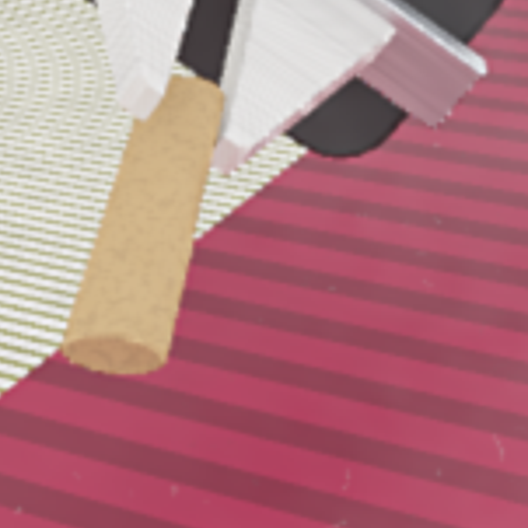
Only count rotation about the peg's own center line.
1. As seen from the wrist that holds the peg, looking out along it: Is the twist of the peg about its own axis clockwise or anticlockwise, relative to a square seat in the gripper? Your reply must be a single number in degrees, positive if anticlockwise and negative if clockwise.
-30
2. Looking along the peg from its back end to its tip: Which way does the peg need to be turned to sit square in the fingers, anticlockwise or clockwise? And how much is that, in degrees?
30° anticlockwise
